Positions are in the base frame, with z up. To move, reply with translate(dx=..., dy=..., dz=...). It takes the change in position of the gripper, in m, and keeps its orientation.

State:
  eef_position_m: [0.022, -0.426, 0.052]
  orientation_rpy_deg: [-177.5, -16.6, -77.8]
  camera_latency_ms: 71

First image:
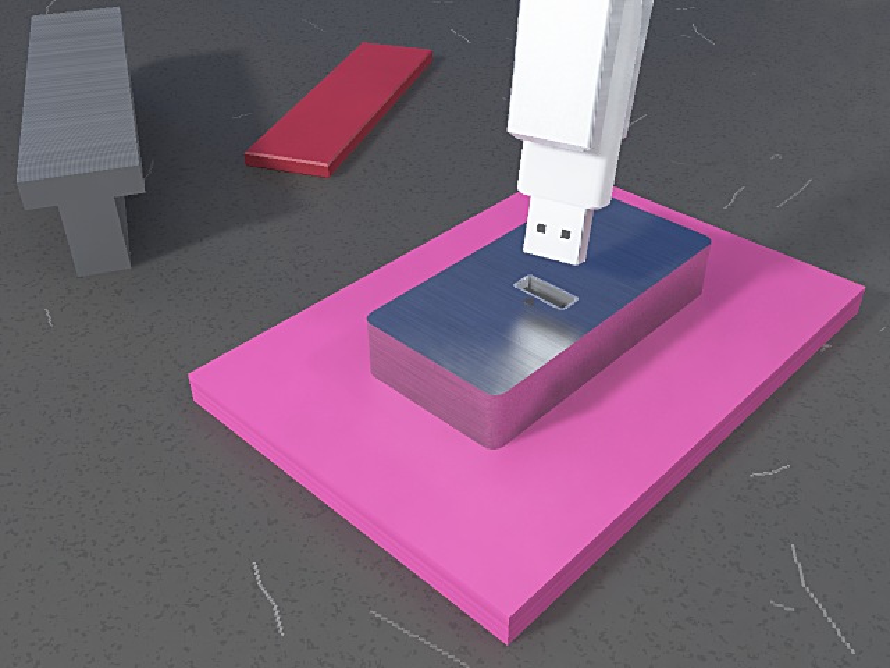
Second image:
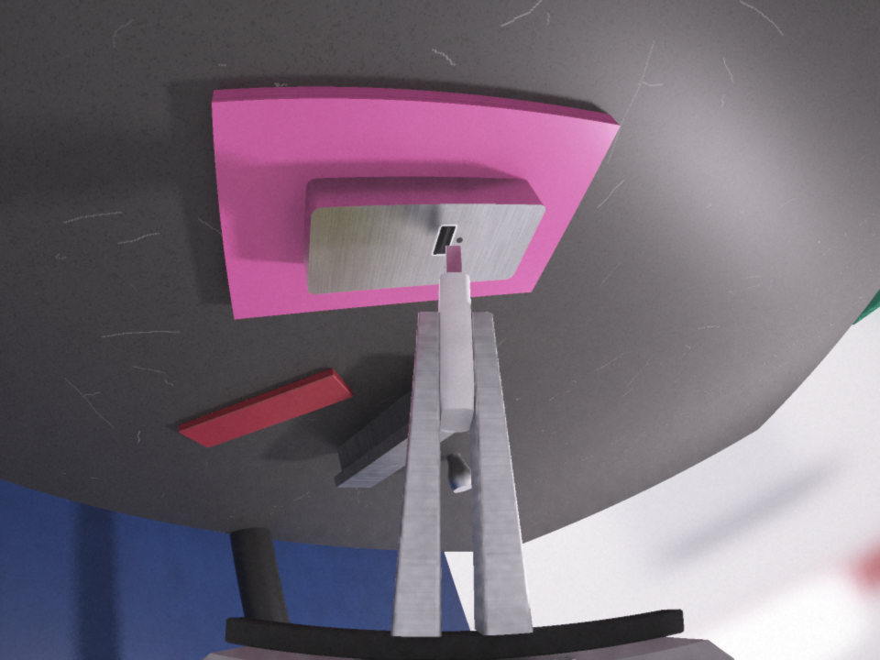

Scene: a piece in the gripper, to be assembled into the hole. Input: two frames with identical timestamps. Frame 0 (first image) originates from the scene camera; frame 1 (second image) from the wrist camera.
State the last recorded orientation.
[-177.5, -16.6, -77.8]
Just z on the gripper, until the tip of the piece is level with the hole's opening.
translate(dx=0.000, dy=0.000, dz=-0.009)
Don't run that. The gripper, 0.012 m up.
translate(dx=0.000, dy=0.000, dz=0.012)
